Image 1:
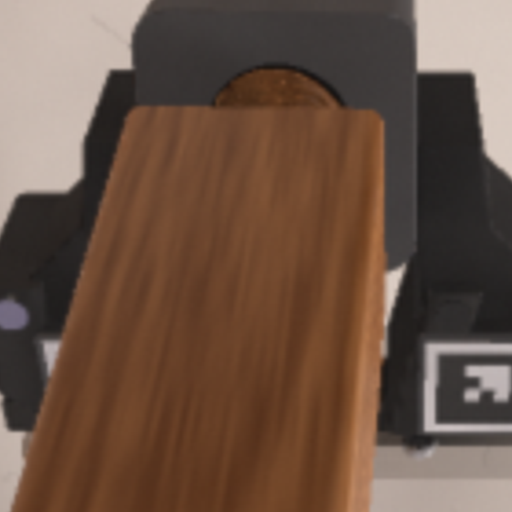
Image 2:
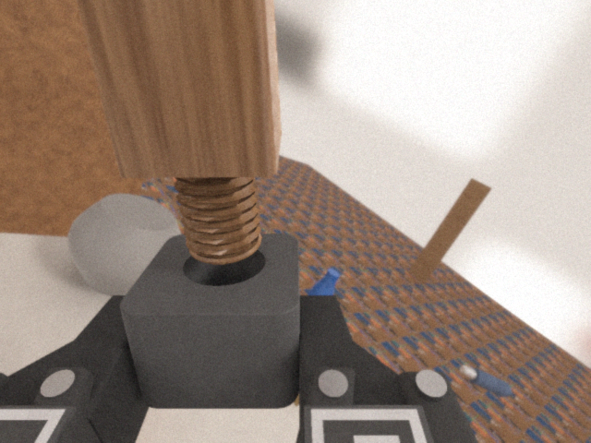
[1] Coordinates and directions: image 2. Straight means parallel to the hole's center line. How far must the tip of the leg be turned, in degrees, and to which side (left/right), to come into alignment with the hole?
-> 2 degrees, left
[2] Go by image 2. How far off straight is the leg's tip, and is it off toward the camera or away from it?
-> 6°, away from the camera
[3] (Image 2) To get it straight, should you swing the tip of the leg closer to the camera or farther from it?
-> closer
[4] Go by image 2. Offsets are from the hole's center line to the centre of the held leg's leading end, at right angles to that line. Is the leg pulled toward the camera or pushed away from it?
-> pushed
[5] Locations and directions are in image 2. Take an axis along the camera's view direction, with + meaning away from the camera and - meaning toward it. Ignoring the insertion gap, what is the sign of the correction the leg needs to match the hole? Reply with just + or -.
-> -
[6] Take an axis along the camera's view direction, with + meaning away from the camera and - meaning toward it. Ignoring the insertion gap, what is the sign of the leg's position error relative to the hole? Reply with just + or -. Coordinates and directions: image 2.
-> +
